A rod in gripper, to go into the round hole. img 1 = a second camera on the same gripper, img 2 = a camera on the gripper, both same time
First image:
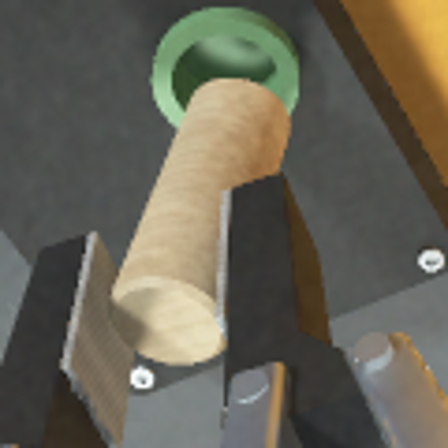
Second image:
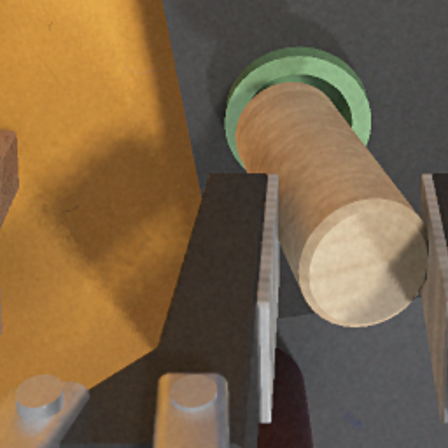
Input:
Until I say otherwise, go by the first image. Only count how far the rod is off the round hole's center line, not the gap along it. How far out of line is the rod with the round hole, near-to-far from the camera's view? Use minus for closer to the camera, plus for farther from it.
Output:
+1.4 mm
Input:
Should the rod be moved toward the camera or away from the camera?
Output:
toward the camera
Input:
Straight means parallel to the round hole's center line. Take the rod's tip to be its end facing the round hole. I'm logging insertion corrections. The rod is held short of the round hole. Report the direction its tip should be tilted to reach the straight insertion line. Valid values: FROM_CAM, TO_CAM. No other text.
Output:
FROM_CAM
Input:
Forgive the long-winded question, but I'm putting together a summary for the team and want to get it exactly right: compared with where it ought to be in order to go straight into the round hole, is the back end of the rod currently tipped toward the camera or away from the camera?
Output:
Away
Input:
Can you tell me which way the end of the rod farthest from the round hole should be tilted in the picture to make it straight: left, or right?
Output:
Right
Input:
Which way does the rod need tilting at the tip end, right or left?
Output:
Left
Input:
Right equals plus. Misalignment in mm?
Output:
3.3 mm
